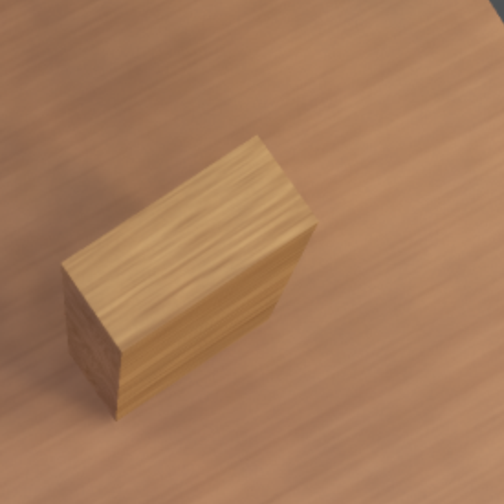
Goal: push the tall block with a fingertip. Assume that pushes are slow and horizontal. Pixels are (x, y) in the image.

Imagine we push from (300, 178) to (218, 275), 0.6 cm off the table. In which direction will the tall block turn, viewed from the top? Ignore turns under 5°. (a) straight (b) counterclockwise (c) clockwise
a
